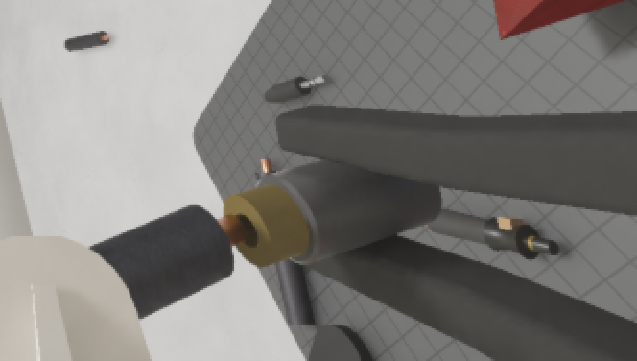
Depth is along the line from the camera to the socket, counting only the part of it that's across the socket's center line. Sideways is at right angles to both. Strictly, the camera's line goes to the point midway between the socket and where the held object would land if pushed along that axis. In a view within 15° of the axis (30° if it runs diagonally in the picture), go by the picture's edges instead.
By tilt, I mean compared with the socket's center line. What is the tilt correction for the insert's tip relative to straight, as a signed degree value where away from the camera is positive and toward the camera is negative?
-3.3°

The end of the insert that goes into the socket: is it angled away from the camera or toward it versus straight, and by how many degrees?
Away from the camera, 3.3°

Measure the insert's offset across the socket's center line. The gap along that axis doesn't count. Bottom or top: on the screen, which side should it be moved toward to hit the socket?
bottom

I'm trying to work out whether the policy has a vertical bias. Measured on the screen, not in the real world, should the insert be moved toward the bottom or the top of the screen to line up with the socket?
Bottom

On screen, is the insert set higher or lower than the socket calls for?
higher

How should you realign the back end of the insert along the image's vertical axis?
Tilt it up

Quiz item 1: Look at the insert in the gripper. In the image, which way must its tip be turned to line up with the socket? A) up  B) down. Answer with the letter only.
B

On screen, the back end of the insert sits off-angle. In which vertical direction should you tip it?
Up

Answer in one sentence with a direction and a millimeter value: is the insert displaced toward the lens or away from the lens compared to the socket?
It is displaced 1.8 mm away from the lens.

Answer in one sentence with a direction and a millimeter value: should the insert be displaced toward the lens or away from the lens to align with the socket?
It should be displaced 1.8 mm toward the lens.
